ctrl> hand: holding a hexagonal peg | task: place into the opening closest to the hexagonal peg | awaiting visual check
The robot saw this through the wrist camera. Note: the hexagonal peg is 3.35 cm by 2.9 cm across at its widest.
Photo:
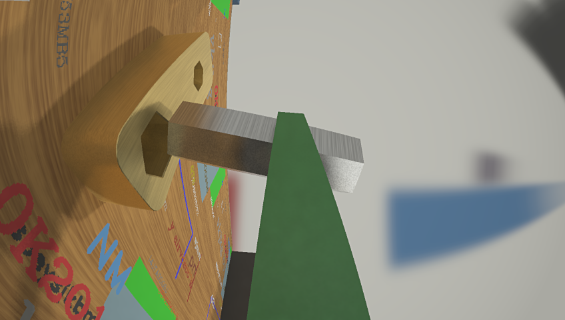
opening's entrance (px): x=158, y=146
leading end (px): x=180, y=130
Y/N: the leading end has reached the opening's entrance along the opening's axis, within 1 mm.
no
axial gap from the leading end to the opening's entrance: 8.7 mm
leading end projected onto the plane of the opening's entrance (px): x=166, y=130
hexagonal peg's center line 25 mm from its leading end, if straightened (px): x=223, y=132
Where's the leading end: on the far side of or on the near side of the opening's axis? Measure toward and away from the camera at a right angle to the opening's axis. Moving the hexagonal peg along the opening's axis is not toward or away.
far side
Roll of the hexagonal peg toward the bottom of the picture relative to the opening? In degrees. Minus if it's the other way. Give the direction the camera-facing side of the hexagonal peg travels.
2.7
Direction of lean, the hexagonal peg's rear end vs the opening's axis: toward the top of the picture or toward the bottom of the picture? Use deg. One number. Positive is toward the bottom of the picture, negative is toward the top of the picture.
8.8
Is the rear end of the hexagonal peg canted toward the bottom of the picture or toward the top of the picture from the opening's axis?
down
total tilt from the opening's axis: 8.8 deg
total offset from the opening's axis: 12.2 mm
